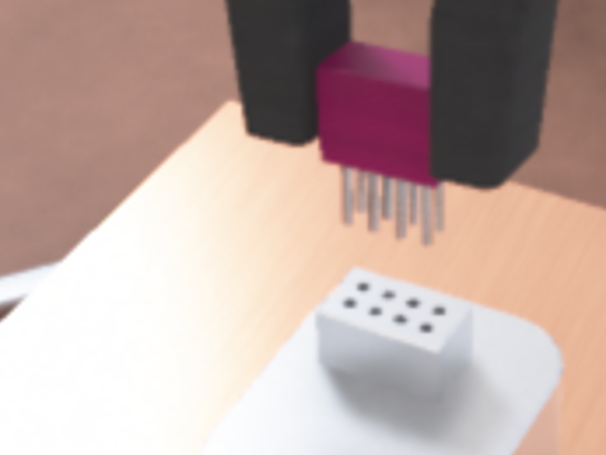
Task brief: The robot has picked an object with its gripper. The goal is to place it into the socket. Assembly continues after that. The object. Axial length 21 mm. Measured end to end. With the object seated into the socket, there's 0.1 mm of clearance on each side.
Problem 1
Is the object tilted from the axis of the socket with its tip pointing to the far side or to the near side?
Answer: Near side
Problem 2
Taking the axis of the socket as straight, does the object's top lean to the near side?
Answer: No
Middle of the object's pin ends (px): (393, 226)
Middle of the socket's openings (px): (394, 306)
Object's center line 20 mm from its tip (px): (391, 75)
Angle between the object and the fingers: 0°
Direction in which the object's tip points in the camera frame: [-0.01, 0.85, 0.52]
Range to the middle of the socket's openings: 23.3 cm
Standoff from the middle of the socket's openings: 1.25 cm
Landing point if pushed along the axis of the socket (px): (394, 306)
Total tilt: 8°
